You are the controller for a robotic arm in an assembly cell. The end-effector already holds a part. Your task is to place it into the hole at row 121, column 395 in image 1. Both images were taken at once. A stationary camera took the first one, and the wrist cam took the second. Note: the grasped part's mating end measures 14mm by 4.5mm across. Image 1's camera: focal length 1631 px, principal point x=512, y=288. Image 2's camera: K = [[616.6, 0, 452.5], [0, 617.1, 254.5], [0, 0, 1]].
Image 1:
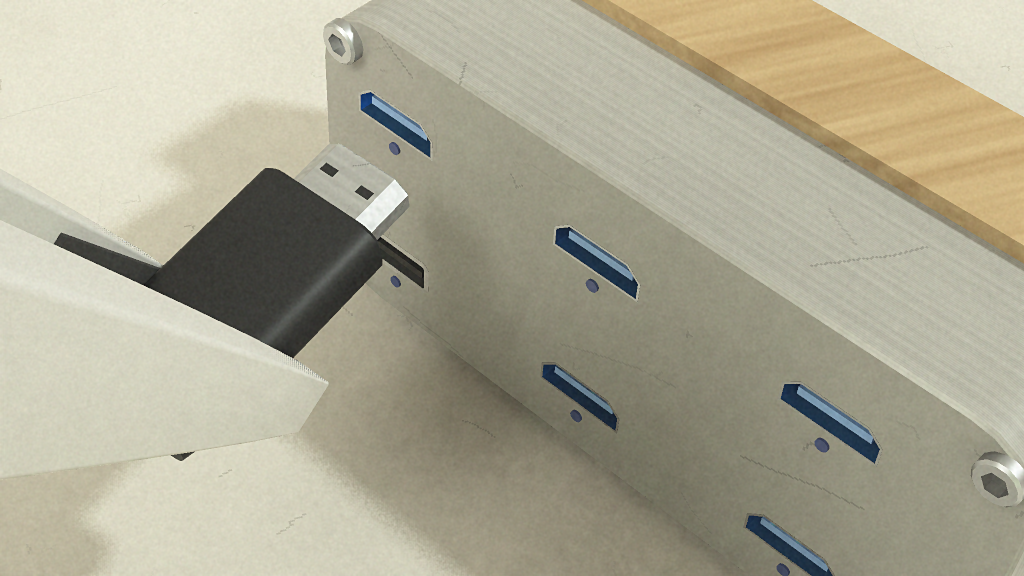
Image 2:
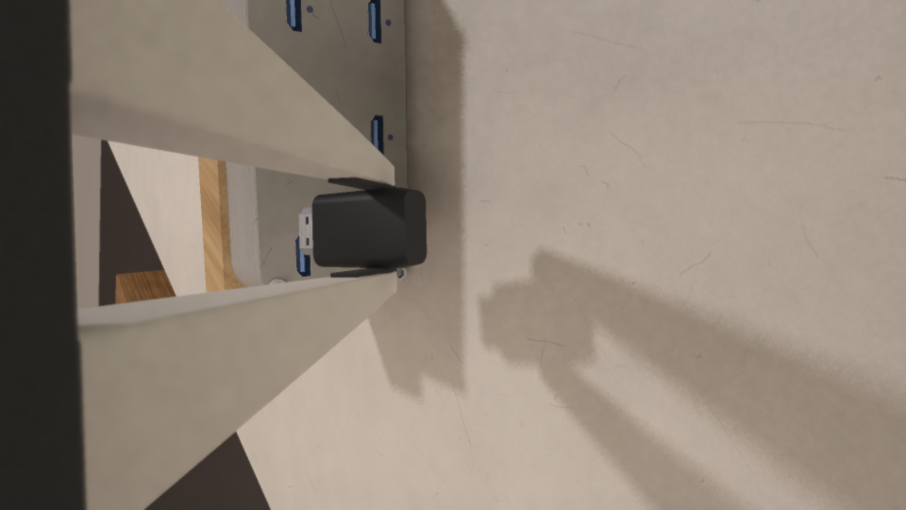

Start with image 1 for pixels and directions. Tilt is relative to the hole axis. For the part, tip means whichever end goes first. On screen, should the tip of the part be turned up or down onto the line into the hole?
down

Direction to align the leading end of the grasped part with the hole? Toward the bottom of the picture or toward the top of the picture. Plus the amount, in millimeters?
up, 3.7 mm

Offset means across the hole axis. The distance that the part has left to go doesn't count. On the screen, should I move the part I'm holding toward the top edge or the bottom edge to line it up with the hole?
top

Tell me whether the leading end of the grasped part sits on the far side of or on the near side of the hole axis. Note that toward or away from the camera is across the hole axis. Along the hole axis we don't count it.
near side

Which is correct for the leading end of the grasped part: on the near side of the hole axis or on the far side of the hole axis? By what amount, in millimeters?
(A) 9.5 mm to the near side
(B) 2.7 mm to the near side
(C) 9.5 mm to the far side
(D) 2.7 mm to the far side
A

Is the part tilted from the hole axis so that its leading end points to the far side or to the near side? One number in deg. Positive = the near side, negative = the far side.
+6

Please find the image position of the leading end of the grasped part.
x=369, y=170

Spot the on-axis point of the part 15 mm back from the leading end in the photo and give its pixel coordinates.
x=294, y=244

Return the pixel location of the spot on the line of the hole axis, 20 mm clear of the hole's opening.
x=290, y=189

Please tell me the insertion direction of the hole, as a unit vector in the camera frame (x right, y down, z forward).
[0.68, -0.52, 0.52]

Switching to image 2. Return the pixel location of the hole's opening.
x=303, y=254

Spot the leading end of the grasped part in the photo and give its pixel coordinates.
x=305, y=231

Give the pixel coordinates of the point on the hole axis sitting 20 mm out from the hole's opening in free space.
x=332, y=261

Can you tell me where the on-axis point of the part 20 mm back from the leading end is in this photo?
x=348, y=229

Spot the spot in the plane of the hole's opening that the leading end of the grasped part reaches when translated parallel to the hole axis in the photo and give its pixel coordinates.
x=286, y=228

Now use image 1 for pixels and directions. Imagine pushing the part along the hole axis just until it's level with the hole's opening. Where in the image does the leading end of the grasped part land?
x=439, y=123
